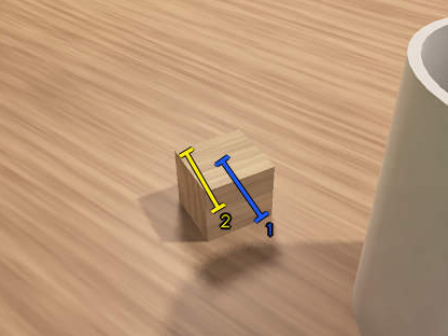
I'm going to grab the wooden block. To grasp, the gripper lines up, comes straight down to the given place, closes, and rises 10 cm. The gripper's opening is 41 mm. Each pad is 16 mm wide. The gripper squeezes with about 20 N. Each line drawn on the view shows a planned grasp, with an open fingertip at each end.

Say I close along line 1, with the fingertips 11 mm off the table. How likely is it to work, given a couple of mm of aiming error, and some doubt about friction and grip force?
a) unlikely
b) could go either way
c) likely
c
